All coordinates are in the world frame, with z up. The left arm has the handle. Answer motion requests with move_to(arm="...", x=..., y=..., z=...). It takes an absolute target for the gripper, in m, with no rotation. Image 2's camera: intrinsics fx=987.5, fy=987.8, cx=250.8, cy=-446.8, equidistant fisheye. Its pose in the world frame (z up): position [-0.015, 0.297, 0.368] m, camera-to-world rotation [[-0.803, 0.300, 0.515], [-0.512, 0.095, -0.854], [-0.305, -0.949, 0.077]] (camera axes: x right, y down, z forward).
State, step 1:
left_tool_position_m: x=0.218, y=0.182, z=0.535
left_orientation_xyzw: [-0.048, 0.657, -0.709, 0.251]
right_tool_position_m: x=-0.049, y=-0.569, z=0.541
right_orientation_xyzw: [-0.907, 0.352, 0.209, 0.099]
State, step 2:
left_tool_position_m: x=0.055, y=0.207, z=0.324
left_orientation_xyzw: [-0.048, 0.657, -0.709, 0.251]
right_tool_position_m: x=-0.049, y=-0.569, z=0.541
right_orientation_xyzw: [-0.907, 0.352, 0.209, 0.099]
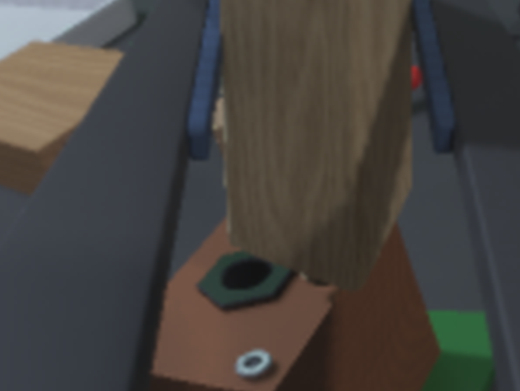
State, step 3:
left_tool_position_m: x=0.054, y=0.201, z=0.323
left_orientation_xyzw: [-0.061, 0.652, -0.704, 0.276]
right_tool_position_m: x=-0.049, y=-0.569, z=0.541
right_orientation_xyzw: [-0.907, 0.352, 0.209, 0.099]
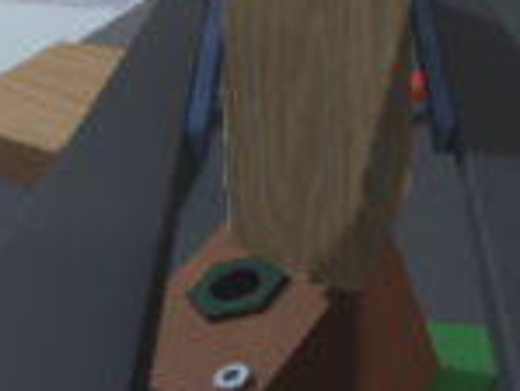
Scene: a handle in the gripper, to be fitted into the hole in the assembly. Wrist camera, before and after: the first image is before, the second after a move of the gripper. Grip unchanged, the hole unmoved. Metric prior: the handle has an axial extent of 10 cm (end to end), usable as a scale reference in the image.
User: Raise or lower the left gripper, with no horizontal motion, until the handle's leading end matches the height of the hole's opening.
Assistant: move_to(arm="left", x=0.054, y=0.201, z=0.321)
